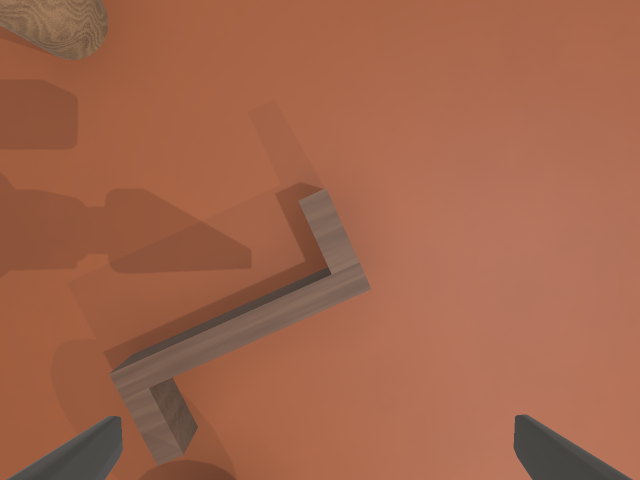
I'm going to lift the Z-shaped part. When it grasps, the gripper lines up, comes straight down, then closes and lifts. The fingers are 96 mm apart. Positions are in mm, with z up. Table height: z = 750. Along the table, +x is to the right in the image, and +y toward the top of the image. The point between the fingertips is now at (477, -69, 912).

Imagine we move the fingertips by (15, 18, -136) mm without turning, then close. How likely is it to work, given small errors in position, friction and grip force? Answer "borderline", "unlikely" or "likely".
borderline

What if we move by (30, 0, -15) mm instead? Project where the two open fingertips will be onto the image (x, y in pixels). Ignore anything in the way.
(255, 402) and (592, 401)

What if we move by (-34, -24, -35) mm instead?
(74, 440) and (358, 439)
